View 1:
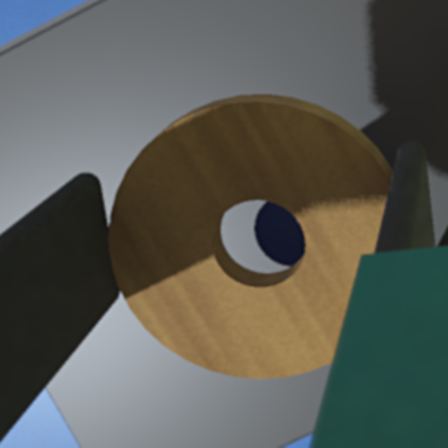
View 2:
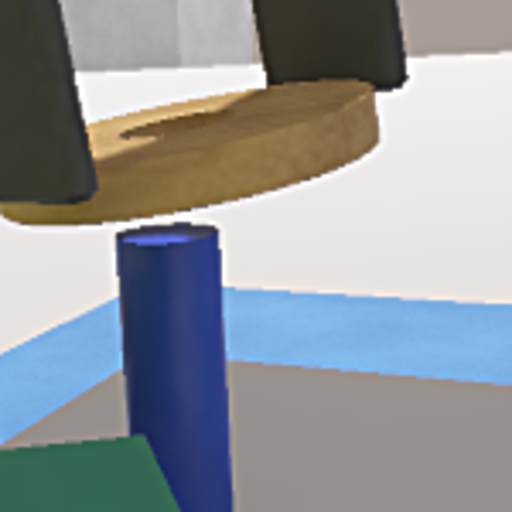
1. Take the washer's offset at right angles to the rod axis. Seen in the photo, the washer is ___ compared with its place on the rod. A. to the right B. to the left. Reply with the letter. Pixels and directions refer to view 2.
A
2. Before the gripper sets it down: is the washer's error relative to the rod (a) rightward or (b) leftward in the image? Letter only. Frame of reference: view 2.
a
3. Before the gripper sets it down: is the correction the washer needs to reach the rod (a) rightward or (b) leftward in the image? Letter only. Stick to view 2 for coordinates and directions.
b
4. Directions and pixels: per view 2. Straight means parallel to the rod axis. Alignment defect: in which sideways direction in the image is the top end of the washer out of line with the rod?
Left
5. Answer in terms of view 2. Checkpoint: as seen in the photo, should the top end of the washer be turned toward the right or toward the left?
right
